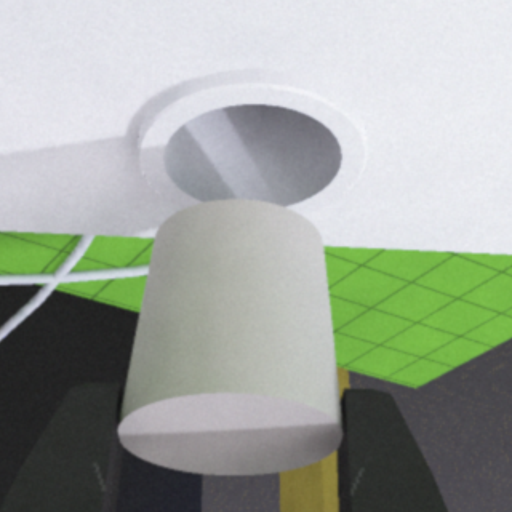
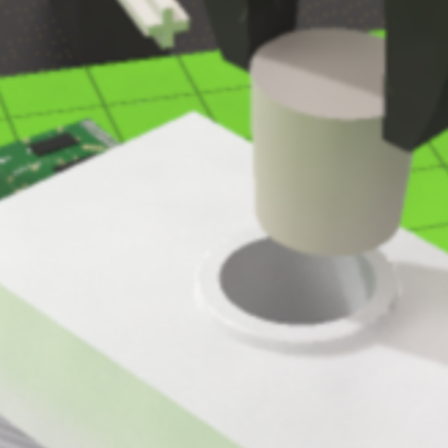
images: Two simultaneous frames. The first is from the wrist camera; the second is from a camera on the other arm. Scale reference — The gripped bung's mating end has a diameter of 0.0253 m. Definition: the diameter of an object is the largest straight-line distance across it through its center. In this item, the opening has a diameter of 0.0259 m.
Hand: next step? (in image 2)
Move the gripped bung 4.4 mm left and 2.5 mm toward the camera. Then guide it straight in.
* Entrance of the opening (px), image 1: x=253, y=161
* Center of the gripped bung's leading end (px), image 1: x=239, y=246
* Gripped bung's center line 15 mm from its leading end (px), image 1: x=234, y=349
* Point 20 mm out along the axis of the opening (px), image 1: x=253, y=287
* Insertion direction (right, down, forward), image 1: [-0.03, -0.73, 0.69]
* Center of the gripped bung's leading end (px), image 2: x=328, y=213
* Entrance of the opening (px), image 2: x=297, y=278
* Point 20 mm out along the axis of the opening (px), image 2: x=301, y=174
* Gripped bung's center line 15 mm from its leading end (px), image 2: x=334, y=133
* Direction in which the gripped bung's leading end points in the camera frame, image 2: [-0.08, 0.77, 0.64]
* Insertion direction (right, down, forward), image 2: [-0.05, 0.78, 0.62]
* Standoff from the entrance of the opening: 11.2 mm
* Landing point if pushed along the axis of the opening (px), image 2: x=325, y=270
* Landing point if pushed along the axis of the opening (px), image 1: x=239, y=180
